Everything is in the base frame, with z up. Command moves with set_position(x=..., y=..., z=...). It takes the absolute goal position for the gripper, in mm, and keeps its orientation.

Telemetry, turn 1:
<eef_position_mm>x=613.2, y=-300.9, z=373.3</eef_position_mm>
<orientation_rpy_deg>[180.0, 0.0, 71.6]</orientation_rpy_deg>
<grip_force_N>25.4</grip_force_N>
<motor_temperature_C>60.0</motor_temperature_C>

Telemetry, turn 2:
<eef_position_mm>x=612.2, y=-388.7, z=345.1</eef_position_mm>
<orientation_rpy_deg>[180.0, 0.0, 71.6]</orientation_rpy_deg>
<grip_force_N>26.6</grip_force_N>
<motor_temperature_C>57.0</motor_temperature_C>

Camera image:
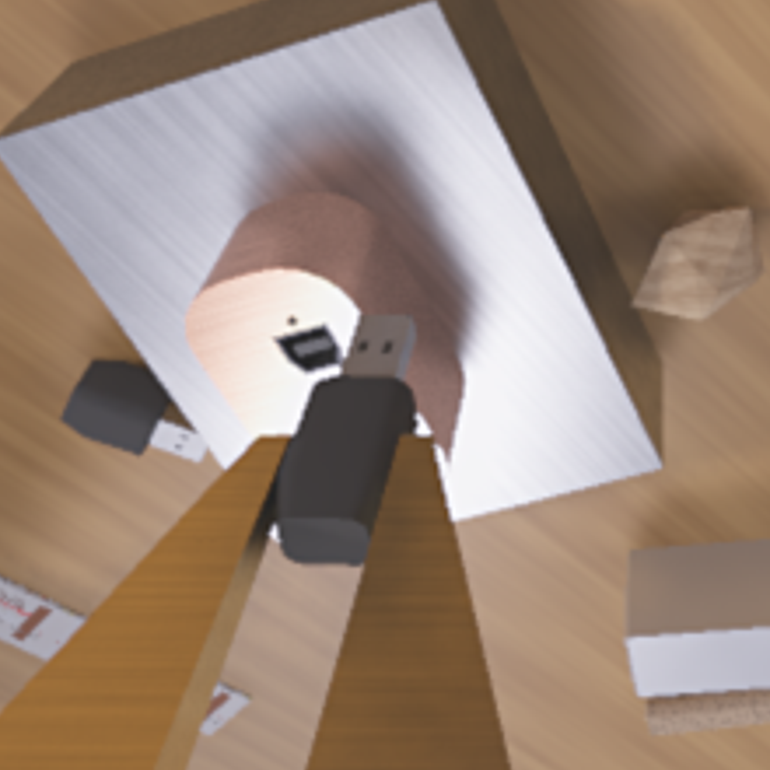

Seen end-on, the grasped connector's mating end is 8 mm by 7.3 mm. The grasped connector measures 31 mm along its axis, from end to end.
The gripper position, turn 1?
x=613.2, y=-300.9, z=373.3
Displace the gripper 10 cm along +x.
set_position(x=712.2, y=-388.7, z=345.1)
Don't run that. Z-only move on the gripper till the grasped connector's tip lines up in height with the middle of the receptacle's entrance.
set_position(x=612.2, y=-388.7, z=334.0)
